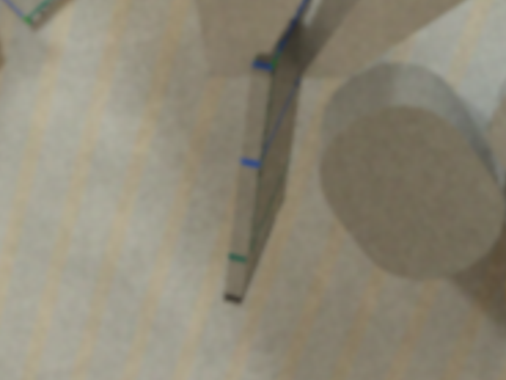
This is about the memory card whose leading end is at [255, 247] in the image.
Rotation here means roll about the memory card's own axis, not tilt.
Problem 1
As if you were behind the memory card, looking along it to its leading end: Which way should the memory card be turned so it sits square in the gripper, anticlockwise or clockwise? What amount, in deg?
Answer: 19 deg anticlockwise
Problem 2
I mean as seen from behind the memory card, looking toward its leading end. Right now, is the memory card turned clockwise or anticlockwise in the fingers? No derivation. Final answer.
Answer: Clockwise
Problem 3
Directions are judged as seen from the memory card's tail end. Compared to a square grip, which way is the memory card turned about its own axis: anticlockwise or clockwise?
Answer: Clockwise
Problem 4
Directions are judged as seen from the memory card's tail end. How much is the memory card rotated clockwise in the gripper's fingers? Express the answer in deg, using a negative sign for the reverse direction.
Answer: +19
